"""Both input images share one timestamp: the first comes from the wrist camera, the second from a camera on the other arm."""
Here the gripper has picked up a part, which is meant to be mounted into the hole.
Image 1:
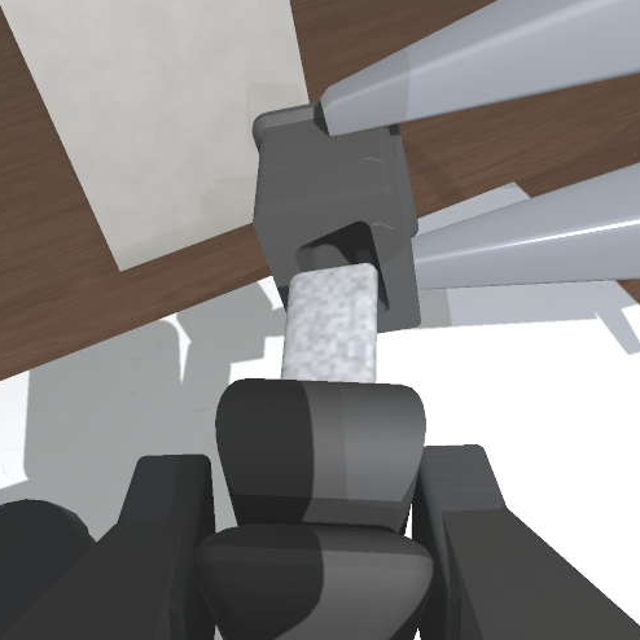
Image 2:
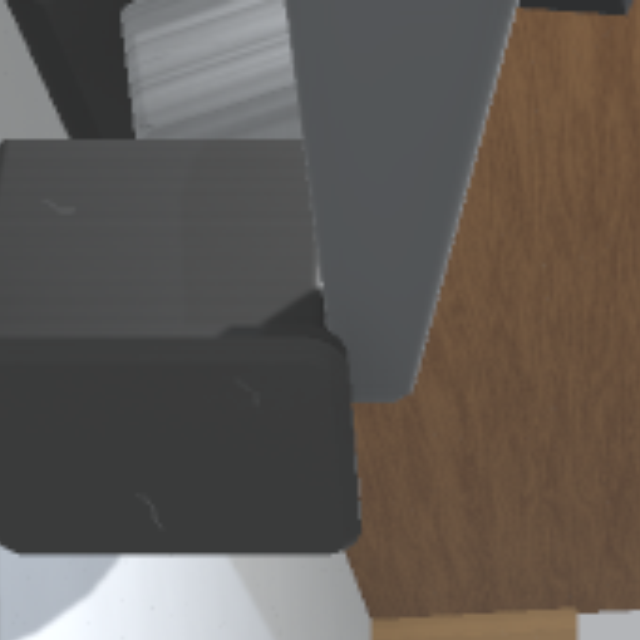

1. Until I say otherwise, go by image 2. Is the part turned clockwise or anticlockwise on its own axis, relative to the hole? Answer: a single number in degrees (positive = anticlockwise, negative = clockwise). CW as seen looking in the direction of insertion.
-13
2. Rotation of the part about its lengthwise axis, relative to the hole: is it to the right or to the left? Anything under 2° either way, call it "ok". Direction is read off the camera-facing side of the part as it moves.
left
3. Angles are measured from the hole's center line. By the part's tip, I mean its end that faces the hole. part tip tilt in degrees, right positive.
9
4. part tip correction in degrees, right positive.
-9
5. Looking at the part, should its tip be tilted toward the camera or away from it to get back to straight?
away
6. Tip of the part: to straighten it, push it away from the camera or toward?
Away
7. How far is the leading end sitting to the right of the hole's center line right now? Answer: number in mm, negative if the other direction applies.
5
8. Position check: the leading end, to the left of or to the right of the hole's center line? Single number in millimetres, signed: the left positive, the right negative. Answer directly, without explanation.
-5
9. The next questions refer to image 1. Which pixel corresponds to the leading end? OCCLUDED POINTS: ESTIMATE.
x=333, y=301
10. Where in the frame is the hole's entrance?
x=341, y=274
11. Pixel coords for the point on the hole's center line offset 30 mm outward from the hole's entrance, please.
x=346, y=456
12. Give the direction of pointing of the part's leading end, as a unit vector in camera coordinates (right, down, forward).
[0.04, -0.79, 0.61]
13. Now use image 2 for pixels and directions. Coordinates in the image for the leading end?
x=256, y=157
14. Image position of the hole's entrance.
x=181, y=242
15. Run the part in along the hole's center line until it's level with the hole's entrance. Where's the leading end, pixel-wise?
x=248, y=243
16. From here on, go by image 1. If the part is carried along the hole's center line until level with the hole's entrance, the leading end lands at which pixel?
x=332, y=247
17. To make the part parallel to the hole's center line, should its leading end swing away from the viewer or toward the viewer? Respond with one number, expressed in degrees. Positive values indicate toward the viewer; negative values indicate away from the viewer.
-11
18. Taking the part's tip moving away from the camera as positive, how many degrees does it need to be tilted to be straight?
11°
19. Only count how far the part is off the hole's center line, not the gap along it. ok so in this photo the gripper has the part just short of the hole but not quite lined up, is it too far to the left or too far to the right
too far to the left
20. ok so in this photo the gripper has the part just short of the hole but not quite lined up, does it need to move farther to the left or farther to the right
farther to the right
